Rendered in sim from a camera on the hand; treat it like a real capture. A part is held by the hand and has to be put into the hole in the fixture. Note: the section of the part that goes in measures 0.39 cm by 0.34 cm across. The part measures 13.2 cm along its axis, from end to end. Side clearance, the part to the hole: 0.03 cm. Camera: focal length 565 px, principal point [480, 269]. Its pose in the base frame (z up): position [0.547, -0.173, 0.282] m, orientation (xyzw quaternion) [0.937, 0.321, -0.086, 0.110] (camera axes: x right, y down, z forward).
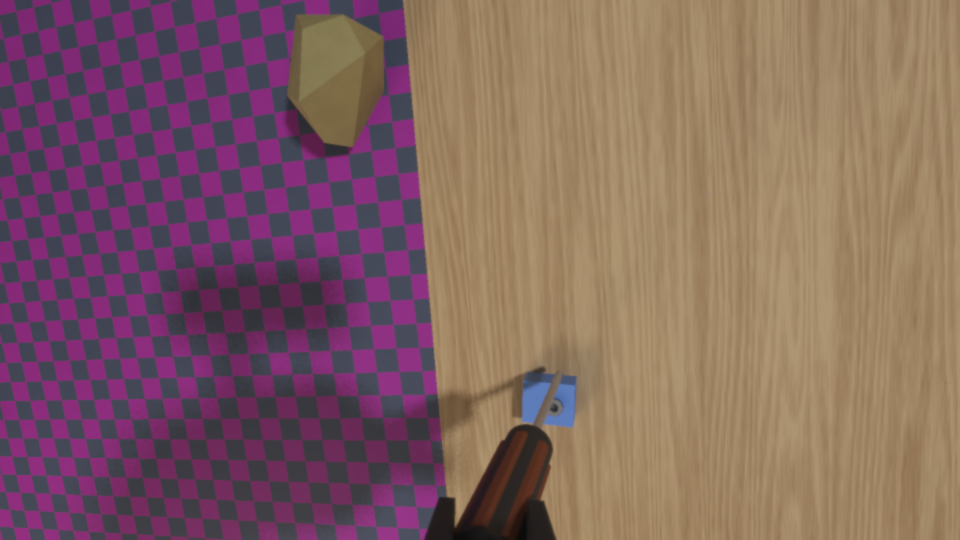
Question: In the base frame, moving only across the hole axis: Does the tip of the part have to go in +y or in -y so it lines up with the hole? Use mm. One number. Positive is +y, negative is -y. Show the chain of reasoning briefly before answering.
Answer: Move right ≈ 1.7 mm, along [0.92, 0.39, 0.00]
Move away from the camera ≈ 19.2 mm, along [0.39, -0.92, 0.00]
y: 1.7 × 0.39 + 19.2 × -0.92 = -17.0 mm
Answer: -17.0
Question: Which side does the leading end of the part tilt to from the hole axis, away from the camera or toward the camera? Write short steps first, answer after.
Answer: Leading end at [559, 373]
50 mm back along its center line: [539, 422]
If it were straight, that would be at [547, 415]
The difference has a component of 9.5 px away from the camera
At about 2.34 px/mm, that's 9.5 / 2.34 = 4.1 mm
Its back end leans asin(4.1 / 50) = 5° that way, so its leading end points toward the camera
Answer: toward
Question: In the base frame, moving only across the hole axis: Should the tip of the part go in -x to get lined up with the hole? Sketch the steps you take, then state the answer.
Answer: Move right ≈ 1.7 mm, along [0.92, 0.39, 0.00]
Move away from the camera ≈ 19.2 mm, along [0.39, -0.92, 0.00]
x: 1.7 × 0.92 + 19.2 × 0.39 = 9.1 mm
Answer: no
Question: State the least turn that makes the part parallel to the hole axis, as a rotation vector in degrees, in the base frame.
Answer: [-5, 1, 0]
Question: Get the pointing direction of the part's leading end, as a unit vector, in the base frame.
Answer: [0.01, 0.09, -1.00]
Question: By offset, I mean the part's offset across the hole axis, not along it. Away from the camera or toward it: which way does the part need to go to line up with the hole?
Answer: away
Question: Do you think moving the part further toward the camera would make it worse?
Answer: Yes
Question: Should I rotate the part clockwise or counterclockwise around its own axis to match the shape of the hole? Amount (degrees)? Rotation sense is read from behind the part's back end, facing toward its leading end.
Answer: Can't tell exactly from this view: probably between 8° clockwise and 25° counterclockwise. A closer look or another angle would help.
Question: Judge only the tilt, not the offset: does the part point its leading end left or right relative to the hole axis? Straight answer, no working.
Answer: right
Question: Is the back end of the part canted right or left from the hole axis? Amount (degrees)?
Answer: left, 3°
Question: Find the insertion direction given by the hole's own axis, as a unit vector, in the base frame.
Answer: [0.00, 0.00, -1.00]
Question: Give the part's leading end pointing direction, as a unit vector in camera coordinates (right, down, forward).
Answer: [0.29, -0.21, 0.93]
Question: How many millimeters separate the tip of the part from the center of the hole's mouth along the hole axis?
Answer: 3.1 mm
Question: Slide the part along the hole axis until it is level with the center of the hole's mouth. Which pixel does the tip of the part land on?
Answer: [560, 371]
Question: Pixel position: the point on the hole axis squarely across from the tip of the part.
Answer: [552, 410]
